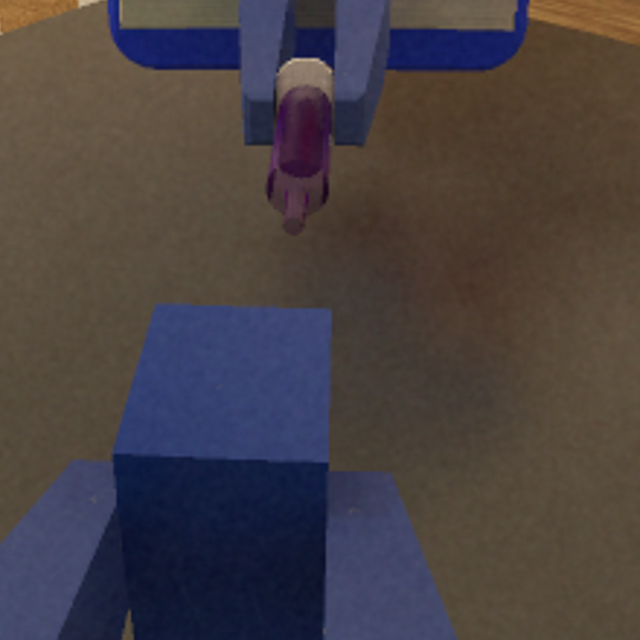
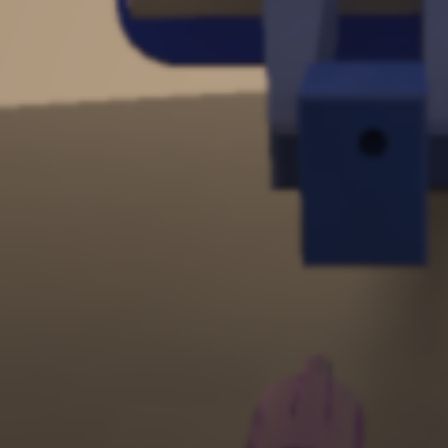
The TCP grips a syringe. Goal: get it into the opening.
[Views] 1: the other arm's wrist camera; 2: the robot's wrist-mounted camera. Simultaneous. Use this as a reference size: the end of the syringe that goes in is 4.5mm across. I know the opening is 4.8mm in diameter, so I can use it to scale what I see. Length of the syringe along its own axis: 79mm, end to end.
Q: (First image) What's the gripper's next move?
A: Shift the syringe 6.6 mm left and 12.2 mm towards the camera. Then push it straight in.
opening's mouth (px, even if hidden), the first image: x=231, y=360
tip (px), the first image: x=293, y=226
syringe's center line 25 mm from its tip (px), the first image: x=299, y=172
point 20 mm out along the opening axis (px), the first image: x=244, y=283
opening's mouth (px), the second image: x=372, y=143
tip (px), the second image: x=318, y=367
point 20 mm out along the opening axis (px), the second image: x=369, y=172
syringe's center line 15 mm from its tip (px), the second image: x=310, y=417
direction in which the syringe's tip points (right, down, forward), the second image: [-0.02, -0.26, 0.96]
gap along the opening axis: 65.7 mm
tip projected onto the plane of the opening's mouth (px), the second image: x=342, y=219
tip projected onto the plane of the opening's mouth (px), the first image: x=273, y=445
